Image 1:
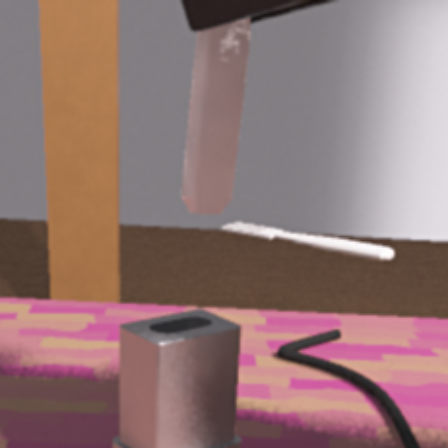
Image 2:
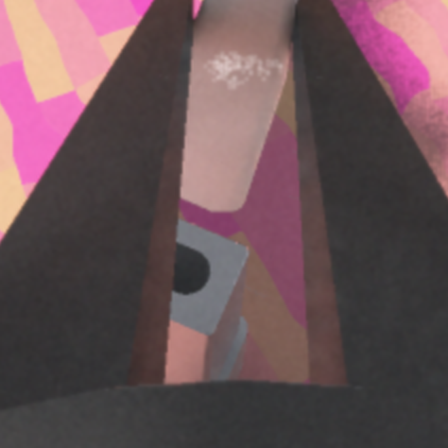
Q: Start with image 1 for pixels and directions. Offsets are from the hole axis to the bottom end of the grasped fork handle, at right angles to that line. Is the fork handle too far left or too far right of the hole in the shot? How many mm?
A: Right, 5.6 mm
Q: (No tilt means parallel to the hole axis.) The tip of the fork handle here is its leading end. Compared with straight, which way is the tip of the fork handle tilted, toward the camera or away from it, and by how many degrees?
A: Toward the camera, 5°
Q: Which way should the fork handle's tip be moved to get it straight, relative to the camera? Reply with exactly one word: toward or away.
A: away
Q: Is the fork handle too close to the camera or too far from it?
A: Too far
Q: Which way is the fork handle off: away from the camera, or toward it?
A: away
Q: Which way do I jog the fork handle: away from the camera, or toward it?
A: toward
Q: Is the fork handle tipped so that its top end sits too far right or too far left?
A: right
